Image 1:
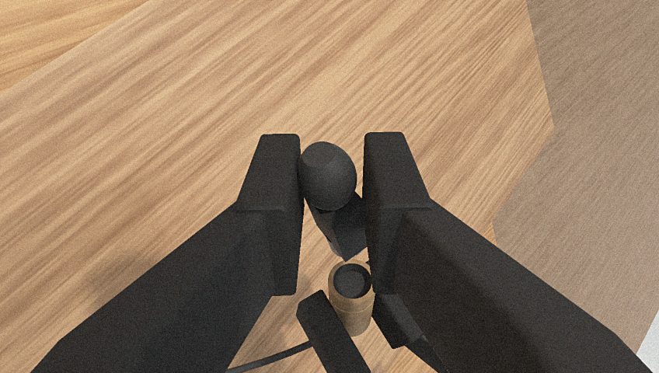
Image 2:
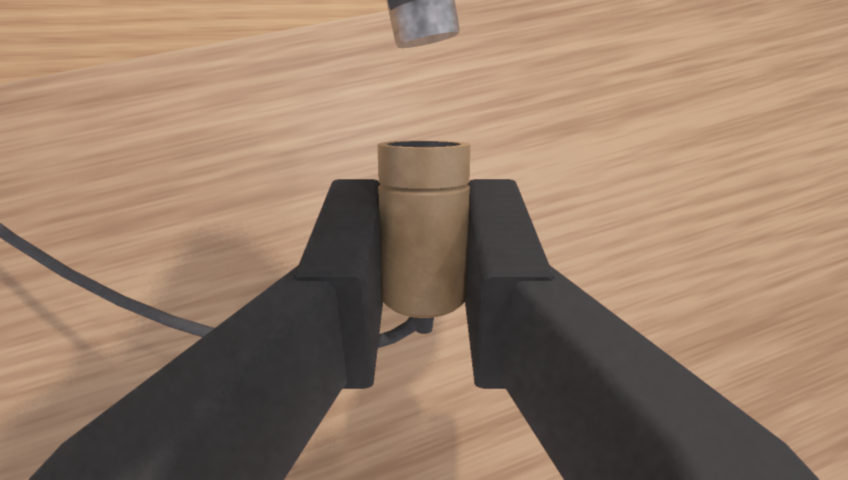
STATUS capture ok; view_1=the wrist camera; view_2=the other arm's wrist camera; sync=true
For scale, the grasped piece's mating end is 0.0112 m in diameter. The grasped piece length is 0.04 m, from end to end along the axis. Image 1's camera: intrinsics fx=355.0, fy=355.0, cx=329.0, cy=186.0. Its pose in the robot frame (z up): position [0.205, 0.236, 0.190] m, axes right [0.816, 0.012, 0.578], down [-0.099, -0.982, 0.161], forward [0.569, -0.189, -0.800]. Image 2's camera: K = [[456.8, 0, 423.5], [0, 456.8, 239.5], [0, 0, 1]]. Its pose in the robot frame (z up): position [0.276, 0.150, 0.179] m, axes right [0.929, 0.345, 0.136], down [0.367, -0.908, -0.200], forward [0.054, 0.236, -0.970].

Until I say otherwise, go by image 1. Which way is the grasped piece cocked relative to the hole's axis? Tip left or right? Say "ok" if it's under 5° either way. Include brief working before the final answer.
Tip at (347, 241)
30 mm back along its center line: (328, 182)
If it were straight, that would be at (350, 171)
The difference has a component of 21.3 px left
At about 4.22 px/mm, that's 21.3 / 4.22 = 5.0 mm
Its tail end leans asin(5.0 / 30) = 10° that way, so its tip points right
Final answer: right
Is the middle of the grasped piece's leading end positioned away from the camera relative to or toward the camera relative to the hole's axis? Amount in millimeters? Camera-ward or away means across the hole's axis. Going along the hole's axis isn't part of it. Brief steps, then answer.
Image 1: tip at (347, 241), hole at (352, 280)
Image 2: tip at (428, 40), hole at (423, 143)
Let g be the gap along the axis, d the offset away from image 1's camera, and s the offset to the right in image 1
s ≈ -2.0 mm
In image 1 it looks 11.2 mm out along the axis: 0.47 g + 0.88 d + 0.02 s = 11.2
In image 2 it looks 17.3 mm out along the axis: 1.0 g + 0.07 d - 0.05 s = 17.3
Solving: g = 16.9 mm, d = 3.7 mm
Final answer: away, 3.7 mm
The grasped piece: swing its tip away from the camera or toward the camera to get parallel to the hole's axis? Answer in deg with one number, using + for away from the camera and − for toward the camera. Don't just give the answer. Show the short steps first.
Tip at (347, 241)
30 mm back along its center line: (328, 182)
If it were straight, that would be at (350, 171)
The difference has a component of 10.7 px toward the camera
At about 3.04 px/mm, that's 10.7 / 3.04 = 3.5 mm
Its tail end leans asin(3.5 / 30) = 7° that way, so its tip points away from the camera
Final answer: -7
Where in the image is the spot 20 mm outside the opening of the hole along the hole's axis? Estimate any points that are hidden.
(354, 246)
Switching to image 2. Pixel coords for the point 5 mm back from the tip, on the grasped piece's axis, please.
(422, 8)
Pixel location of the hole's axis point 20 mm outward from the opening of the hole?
(423, 16)
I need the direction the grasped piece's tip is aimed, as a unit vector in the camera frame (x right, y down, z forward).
[0.20, 0.94, 0.27]
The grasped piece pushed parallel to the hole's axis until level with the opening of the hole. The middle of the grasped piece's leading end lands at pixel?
(427, 141)
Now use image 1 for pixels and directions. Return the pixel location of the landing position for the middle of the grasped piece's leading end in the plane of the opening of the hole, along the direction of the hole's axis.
(346, 269)
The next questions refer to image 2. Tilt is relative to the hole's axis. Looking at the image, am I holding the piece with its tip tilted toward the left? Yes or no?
No
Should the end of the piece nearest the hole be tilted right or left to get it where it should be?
left
